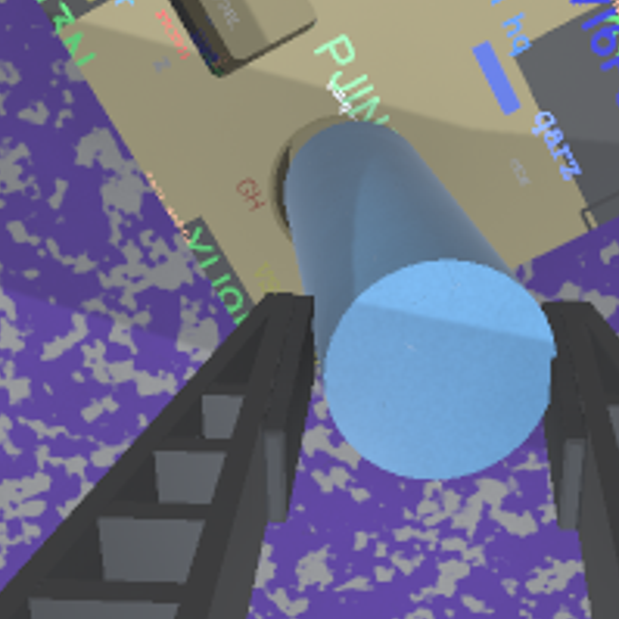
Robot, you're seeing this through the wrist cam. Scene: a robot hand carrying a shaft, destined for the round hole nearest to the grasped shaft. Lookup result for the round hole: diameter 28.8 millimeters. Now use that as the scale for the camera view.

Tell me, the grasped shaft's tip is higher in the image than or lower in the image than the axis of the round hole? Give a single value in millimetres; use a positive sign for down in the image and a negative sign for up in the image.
-1
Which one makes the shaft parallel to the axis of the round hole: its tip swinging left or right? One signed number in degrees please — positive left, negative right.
-10
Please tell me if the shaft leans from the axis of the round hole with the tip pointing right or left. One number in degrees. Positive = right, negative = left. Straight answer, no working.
-10
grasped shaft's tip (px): (356, 193)
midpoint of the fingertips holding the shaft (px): (427, 336)
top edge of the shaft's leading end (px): (355, 121)
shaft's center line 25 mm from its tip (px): (372, 225)
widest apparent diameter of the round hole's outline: 146 px
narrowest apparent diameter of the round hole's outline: 140 px
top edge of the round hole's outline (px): (345, 119)
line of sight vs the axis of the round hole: 15°
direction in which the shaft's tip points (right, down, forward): [-0.14, -0.31, 0.94]
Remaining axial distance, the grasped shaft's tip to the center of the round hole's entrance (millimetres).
Hard to tell from nearly end-on: roughly 0 to 8 mm. A side view would settle it.
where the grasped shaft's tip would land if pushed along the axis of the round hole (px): (358, 188)
